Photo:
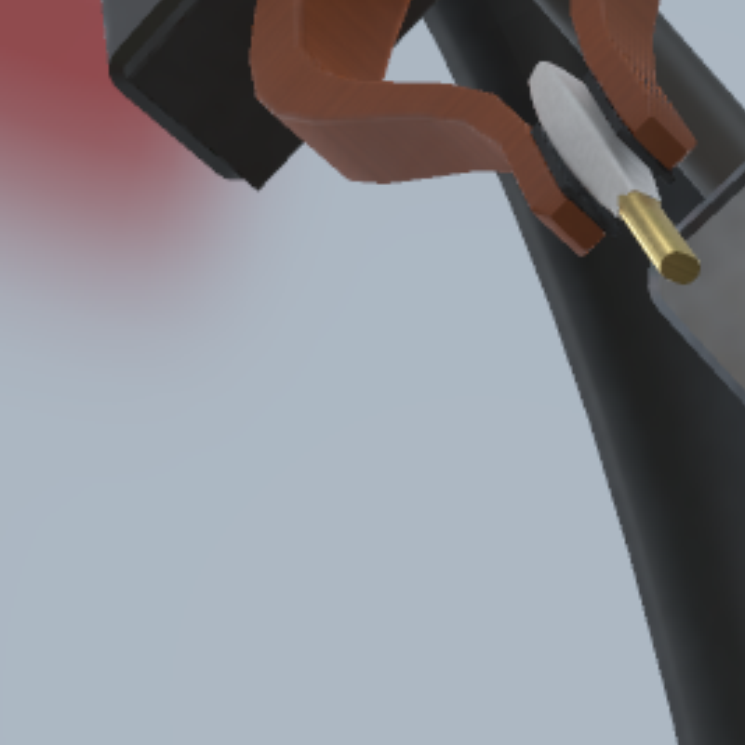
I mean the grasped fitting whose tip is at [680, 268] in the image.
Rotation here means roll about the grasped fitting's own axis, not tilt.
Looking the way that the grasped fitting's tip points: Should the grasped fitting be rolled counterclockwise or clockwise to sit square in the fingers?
counterclockwise
